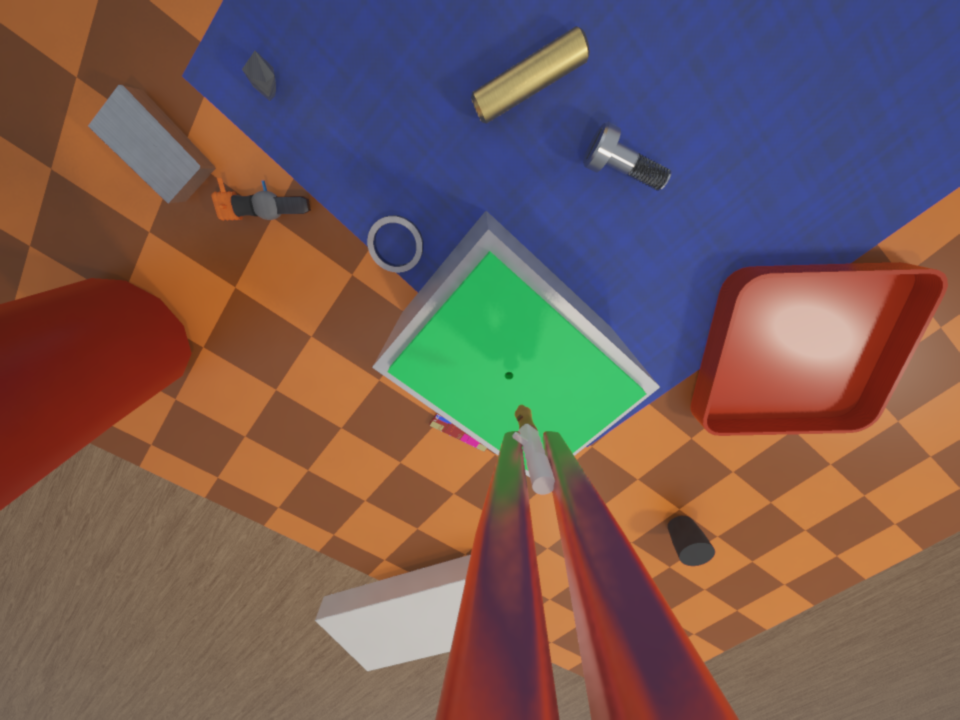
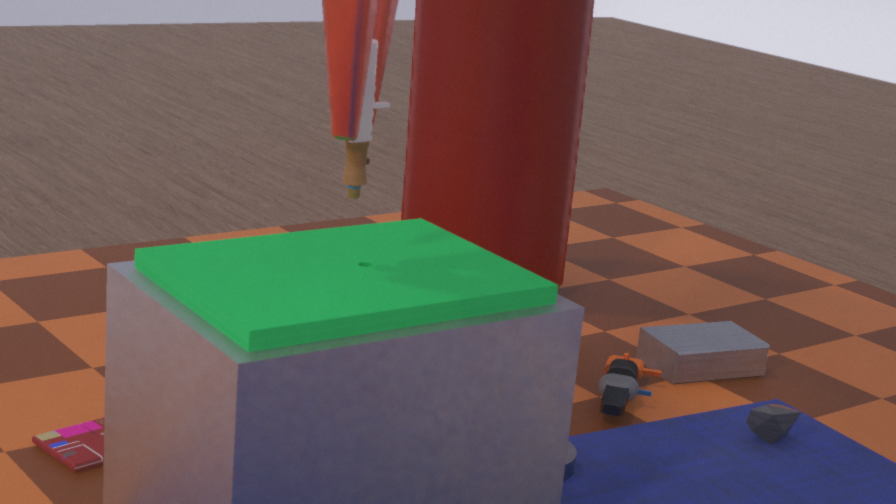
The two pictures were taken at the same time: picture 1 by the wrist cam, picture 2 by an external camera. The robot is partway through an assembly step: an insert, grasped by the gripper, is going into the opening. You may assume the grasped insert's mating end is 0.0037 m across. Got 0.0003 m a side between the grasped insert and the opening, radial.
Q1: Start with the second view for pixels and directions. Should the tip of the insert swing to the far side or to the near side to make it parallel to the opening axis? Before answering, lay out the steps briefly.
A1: If it were straight, the insert would be seen about 75° from end-on
It's seen about 71° from end-on
Its tail end leans 75 - 71 = 4° to the near side, so its tip points to the far side
So: Near side

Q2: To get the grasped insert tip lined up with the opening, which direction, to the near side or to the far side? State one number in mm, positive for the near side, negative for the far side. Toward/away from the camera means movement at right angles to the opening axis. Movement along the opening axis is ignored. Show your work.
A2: The second view: tip at x=353, y=197, opening at x=365, y=264
The first view: tip at x=521, y=407, opening at x=509, y=375
Let g be the gap along the axis, d the offset away from the second view's camera, and s the offset to the right in the second view
s ≈ -4.8 mm
In the second view it looks 19.2 mm out along the axis: 0.95 g + 0.31 d = 19.2
In the first view it looks 3.3 mm across the axis (right is positive): -0.99 d - 0.13 s = 3.3
Solving: g = 21.1 mm, d = -2.7 mm
So: -2.7

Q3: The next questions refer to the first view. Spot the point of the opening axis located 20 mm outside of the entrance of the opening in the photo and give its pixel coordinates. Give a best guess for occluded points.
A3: x=512, y=398

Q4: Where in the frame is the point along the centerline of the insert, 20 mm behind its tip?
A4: x=529, y=436

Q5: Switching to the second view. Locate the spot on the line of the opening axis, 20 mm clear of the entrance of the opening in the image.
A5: x=370, y=199

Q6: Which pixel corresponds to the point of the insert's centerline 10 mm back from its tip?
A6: x=355, y=164

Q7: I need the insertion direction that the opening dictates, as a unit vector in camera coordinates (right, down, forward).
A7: [-0.09, 0.95, 0.29]

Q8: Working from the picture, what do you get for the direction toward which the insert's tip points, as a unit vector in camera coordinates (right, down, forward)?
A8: [-0.09, 0.93, 0.36]

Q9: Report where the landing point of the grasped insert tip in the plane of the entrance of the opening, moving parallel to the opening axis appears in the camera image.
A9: x=348, y=266

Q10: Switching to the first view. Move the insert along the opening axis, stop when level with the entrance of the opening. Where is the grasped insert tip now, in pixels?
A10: x=517, y=382

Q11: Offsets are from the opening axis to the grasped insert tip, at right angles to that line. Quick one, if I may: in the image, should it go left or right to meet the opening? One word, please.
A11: left
